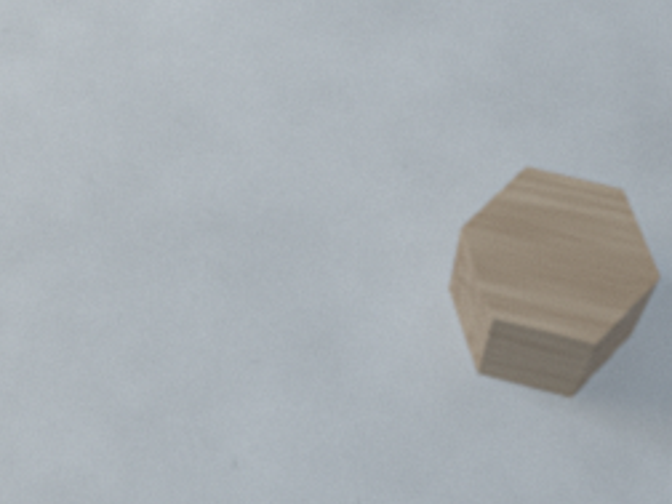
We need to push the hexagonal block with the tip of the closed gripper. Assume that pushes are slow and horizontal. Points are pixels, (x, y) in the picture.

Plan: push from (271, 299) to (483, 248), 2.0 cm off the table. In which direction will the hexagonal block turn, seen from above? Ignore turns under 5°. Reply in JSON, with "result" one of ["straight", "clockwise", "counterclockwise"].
{"result": "clockwise"}

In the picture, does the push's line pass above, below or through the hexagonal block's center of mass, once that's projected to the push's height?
Above it

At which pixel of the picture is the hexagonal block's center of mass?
(549, 283)

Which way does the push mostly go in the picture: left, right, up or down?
right
